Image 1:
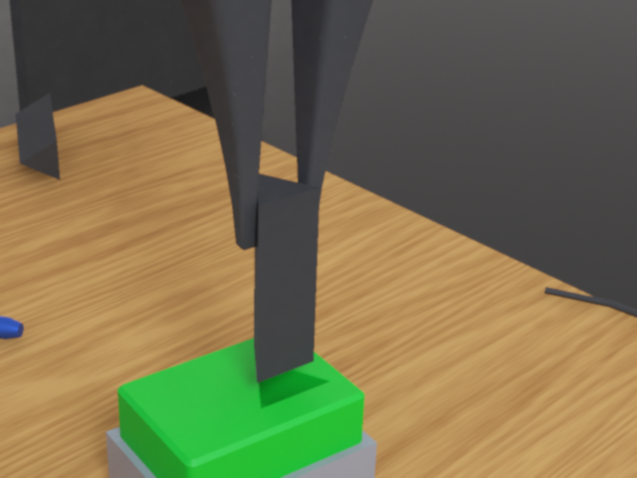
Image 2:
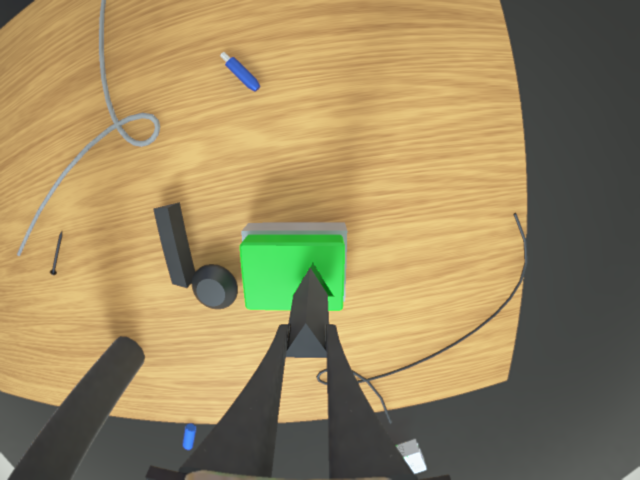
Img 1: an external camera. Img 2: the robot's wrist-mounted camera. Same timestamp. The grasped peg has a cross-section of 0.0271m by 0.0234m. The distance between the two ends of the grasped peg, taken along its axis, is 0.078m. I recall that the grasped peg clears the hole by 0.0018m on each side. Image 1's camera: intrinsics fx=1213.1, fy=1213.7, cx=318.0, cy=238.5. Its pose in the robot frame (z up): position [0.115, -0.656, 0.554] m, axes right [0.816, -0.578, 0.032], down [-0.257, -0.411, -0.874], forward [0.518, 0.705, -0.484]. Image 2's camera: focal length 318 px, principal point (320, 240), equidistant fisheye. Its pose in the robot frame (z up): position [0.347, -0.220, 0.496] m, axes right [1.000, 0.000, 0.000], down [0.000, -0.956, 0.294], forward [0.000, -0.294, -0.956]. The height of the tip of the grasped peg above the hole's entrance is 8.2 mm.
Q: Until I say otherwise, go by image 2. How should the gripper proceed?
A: Shift the grasped peg 2.1 mm to the right and 3.1 mm away from the viewer. Then push it straight in.
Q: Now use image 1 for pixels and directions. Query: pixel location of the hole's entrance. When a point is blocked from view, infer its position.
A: (282, 381)
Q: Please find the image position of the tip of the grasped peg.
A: (274, 362)
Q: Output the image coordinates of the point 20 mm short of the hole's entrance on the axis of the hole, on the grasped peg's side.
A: (283, 340)
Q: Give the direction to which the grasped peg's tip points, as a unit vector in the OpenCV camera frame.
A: [-0.03, 0.87, 0.49]
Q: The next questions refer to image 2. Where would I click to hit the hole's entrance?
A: (313, 285)
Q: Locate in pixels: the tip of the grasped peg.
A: (310, 286)
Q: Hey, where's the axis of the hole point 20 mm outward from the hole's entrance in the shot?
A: (312, 297)
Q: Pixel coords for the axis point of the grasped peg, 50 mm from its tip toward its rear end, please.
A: (308, 320)
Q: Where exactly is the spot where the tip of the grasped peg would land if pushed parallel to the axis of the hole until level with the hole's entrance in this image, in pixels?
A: (310, 281)
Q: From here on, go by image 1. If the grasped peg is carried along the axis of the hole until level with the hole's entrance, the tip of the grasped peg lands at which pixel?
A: (274, 379)
